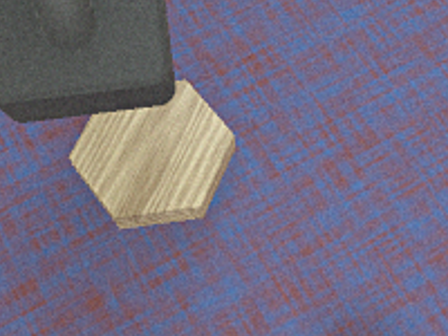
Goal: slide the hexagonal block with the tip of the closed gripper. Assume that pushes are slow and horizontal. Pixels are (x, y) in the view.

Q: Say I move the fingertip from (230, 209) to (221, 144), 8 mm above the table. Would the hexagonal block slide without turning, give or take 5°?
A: No.
